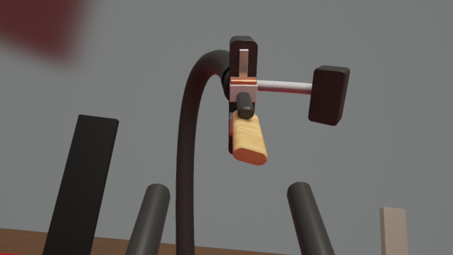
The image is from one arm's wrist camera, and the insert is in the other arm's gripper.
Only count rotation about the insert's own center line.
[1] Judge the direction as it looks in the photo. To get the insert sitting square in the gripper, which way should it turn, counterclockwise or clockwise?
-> counterclockwise
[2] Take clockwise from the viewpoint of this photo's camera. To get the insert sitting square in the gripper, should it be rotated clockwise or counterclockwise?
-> counterclockwise
